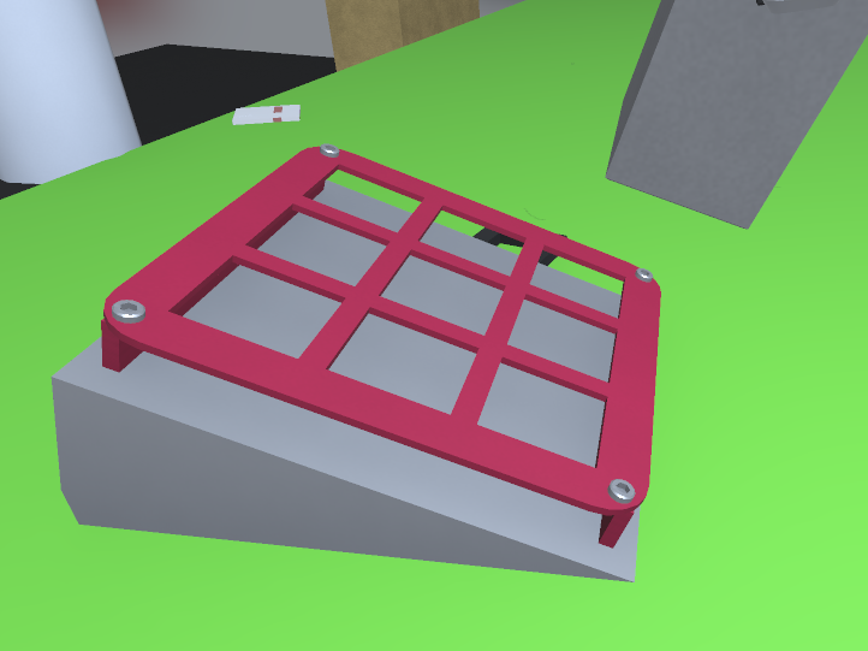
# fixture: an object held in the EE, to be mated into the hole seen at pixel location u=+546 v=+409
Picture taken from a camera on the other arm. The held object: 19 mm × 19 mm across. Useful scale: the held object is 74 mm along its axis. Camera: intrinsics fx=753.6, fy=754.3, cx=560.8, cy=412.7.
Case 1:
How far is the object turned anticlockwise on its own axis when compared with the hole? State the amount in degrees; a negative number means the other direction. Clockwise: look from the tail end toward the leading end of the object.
3

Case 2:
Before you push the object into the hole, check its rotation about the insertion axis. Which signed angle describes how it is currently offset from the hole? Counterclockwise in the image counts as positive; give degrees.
+3°

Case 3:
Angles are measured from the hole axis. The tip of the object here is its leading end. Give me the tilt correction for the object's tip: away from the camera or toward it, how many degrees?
Toward the camera, 14°

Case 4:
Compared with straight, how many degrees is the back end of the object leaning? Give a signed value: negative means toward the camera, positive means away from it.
-14°

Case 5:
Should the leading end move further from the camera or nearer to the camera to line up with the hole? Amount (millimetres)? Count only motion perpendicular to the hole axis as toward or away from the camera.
Further, 16.7 mm

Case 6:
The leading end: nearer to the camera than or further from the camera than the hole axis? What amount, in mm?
Nearer, 16.7 mm

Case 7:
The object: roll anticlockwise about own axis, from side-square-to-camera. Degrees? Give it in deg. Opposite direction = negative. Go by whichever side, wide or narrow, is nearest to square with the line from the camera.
10

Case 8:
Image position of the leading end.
[681, 163]

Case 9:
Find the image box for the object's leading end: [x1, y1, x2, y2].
[603, 102, 748, 231]

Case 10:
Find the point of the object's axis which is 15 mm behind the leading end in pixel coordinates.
[733, 56]

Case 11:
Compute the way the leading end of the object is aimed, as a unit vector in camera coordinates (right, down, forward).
[-0.28, 0.57, 0.77]

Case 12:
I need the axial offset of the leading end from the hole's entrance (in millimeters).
57.9 mm

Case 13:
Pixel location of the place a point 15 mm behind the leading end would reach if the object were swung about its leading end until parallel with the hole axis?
[735, 46]
